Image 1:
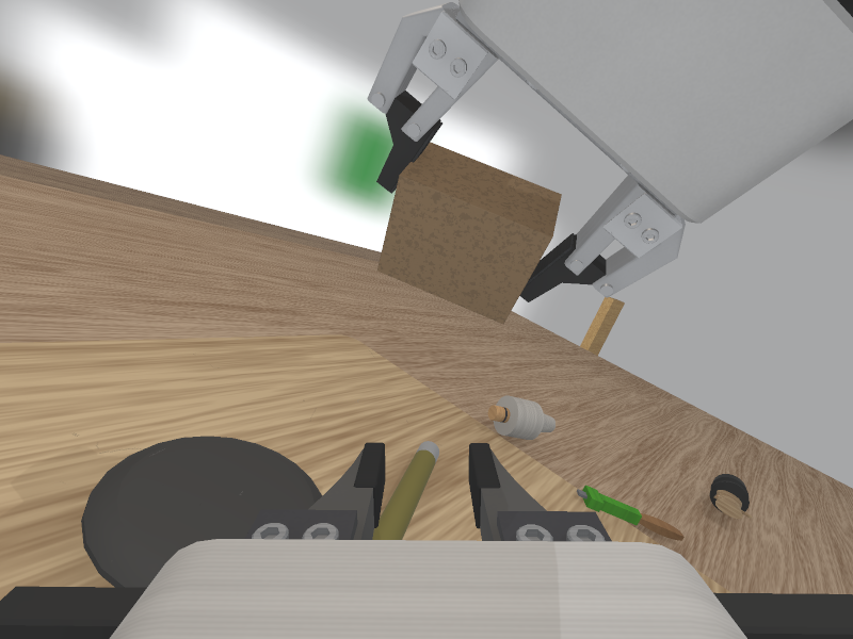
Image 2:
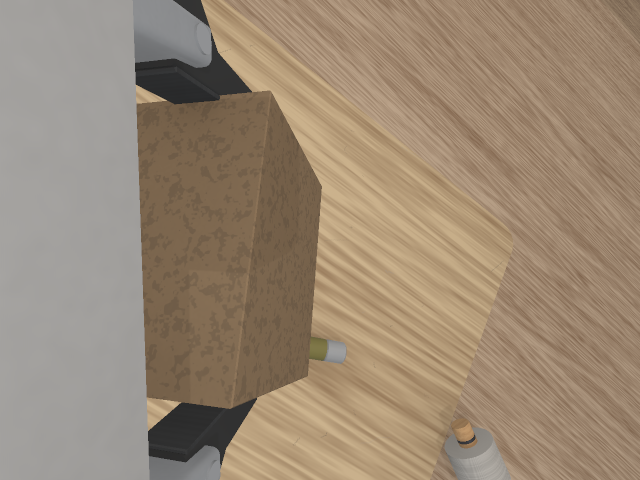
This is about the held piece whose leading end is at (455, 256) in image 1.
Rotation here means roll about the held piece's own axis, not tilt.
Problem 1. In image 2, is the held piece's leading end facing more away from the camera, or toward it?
away

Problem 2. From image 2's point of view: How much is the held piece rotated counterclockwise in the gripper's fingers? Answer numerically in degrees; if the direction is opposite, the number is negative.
-19

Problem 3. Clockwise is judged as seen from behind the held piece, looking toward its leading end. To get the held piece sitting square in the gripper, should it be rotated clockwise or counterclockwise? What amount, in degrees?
counterclockwise, 19°
